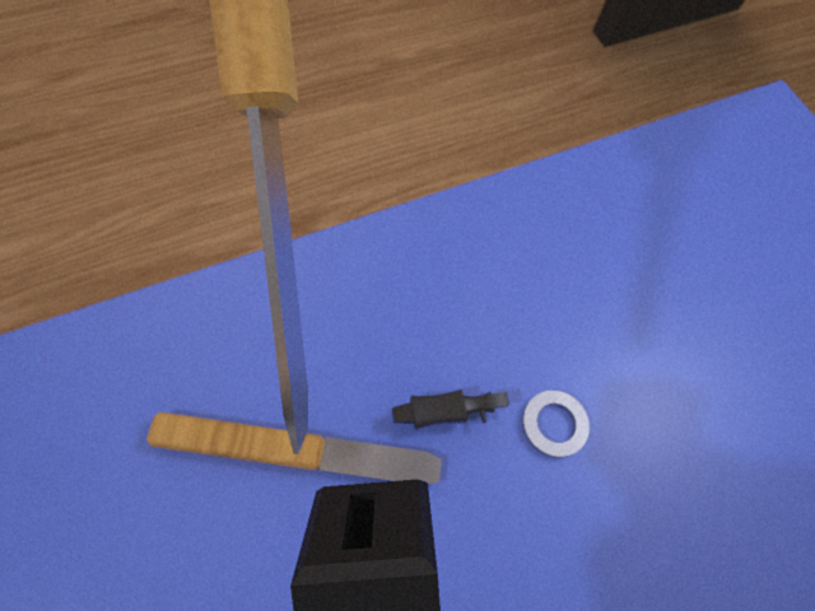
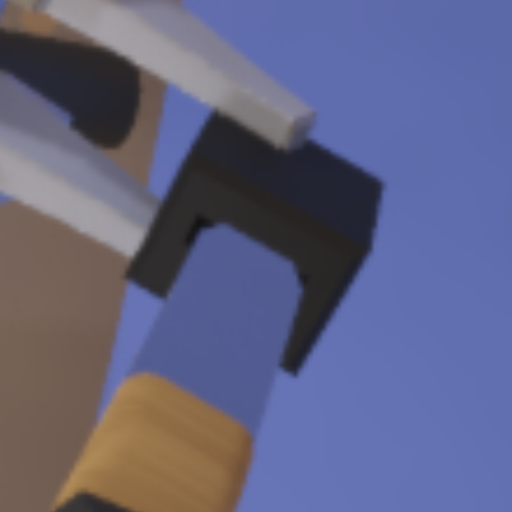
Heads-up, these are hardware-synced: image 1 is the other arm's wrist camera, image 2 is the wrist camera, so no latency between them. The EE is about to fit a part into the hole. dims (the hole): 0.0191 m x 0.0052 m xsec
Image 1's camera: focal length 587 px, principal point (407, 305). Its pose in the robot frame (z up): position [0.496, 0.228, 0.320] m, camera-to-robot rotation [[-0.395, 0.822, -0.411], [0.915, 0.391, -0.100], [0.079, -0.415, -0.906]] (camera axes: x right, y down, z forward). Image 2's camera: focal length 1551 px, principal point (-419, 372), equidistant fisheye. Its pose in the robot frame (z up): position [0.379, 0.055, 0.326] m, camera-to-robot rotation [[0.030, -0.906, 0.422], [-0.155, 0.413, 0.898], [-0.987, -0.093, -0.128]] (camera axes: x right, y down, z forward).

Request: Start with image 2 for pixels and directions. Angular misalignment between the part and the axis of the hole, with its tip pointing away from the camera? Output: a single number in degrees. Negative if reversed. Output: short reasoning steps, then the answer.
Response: Tip at (256, 245)
50 mm back along its center line: (193, 401)
If it were straight, that would be at (192, 400)
The difference has a component of 0.4 px further from the camera
At about 8.23 px/mm, that's 0.4 / 8.23 = 0.0 mm
Its back end leans asin(0.0 / 50) = 0° that way
Answer: 0
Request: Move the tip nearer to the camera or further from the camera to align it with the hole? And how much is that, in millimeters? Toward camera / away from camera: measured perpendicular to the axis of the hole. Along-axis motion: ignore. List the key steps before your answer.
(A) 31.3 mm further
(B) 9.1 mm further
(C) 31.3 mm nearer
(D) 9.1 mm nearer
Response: Image 2: tip at (256, 245), hole at (246, 260)
Image 1: tip at (301, 441), hole at (359, 518)
Let g be the gap along the axis, d the offset away from image 2's camera, and s the offset to the right in image 2
s ≈ 0.6 mm
In image 2 it looks -2.4 mm out along the axis: 0.37 g + 0.93 d = -2.4
In image 1 it looks 14.5 mm out along the axis: 0.87 g + 0.5 s = 14.5
Solving: g = 16.3 mm, d = -9.1 mm
Answer: B
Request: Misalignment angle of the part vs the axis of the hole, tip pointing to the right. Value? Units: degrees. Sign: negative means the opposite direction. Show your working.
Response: Tip at (256, 245)
50 mm back along its center line: (193, 401)
If it were straight, that would be at (192, 400)
The difference has a component of 1.0 px to the right
At about 9.08 px/mm, that's 1.0 / 9.08 = 0.1 mm
Its back end leans asin(0.1 / 50) = 0° that way
Answer: 0
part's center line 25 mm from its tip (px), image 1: (285, 305)
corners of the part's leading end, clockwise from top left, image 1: (303, 429), (308, 429), (298, 454), (293, 454)
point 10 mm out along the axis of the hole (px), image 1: (355, 468)
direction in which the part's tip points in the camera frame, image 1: [0.07, 0.98, 0.18]
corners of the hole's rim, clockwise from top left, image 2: (198, 214), (308, 277), (292, 305), (183, 242)
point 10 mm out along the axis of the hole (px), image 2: (236, 284)
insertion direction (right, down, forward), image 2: [0.51, -0.40, 0.76]
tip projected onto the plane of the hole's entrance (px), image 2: (271, 208)
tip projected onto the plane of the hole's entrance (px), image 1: (310, 523)
